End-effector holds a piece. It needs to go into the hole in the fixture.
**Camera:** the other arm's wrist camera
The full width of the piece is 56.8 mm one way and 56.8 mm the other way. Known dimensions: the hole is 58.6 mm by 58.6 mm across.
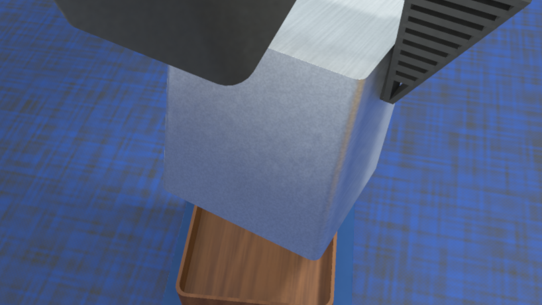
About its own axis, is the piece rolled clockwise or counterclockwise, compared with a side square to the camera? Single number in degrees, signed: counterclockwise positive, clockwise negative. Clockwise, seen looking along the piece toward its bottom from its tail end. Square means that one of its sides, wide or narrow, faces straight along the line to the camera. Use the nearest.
-21
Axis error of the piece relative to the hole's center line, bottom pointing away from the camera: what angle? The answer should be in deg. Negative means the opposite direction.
-14
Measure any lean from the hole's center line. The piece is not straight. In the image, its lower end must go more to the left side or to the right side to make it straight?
right
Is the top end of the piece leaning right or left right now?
Right
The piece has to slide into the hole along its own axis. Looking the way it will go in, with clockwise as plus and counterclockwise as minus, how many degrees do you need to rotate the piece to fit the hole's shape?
-21°
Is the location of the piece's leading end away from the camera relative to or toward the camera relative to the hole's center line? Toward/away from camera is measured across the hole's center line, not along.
Toward
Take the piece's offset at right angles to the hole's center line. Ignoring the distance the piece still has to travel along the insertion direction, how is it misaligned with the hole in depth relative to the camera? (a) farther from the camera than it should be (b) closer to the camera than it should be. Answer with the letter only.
b
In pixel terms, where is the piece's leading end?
(275, 175)
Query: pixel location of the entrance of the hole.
(262, 231)
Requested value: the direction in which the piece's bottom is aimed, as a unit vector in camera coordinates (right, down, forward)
[-0.12, 0.82, 0.56]
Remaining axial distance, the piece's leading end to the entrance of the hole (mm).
46.8 mm
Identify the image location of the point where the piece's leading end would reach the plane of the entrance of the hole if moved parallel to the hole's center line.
(279, 242)
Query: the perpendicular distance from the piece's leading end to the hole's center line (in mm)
8.7 mm
